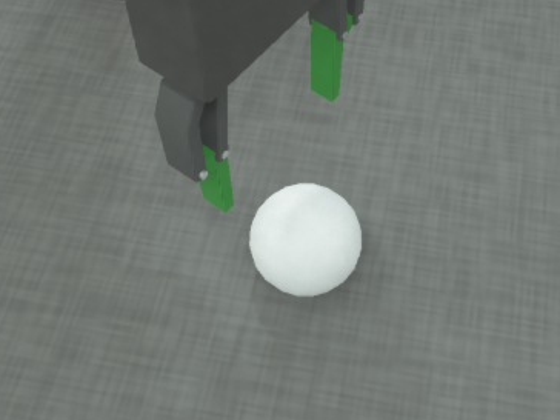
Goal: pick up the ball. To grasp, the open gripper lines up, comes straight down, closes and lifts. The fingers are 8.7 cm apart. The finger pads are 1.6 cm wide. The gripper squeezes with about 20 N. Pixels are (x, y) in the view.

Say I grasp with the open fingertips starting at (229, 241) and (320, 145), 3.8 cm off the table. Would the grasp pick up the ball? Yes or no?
No
